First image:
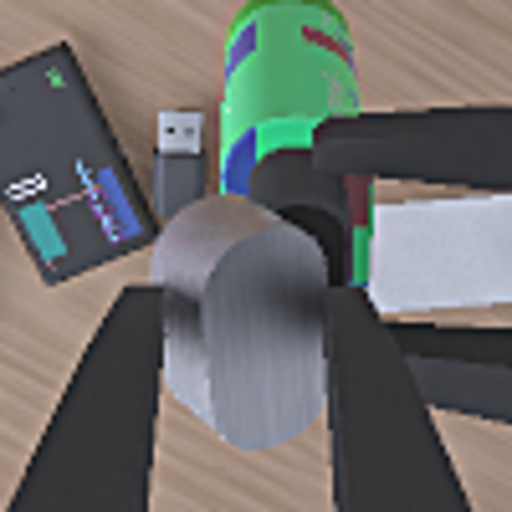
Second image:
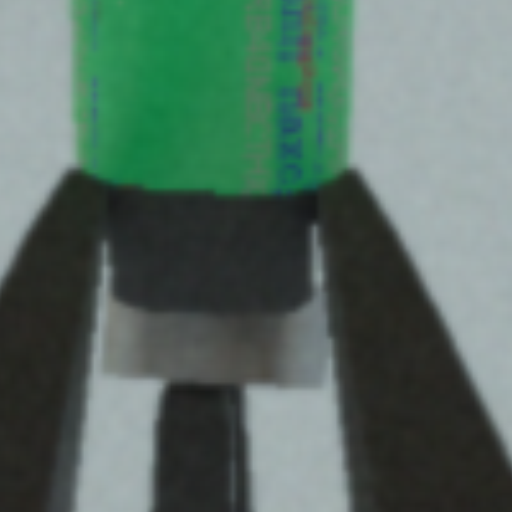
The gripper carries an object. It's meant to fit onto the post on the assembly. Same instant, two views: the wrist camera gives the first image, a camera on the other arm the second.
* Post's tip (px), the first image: [299, 285]
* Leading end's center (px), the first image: [216, 301]
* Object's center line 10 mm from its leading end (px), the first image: [257, 332]
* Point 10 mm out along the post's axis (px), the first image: [301, 320]
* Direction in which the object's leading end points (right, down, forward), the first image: [-0.51, -0.31, 0.80]
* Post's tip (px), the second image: [211, 286]
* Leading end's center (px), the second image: [219, 280]
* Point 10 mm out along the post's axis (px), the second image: [211, 359]
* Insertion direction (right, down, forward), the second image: [0.00, -0.96, -0.30]
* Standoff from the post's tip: 4.6 mm
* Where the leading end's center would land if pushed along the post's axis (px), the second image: [219, 248]
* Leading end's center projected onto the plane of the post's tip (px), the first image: [217, 285]
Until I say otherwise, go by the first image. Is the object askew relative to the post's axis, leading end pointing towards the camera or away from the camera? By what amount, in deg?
1° away
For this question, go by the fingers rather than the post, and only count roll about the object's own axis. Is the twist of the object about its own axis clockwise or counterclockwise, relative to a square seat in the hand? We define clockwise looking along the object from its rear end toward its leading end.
Counterclockwise
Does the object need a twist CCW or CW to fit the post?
It needs a 6° twist CW.
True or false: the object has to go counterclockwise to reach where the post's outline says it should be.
False.
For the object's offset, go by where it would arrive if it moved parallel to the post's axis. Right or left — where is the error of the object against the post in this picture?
Left
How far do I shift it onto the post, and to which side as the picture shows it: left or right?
10.3 mm to the right
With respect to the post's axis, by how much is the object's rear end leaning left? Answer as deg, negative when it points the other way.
-31
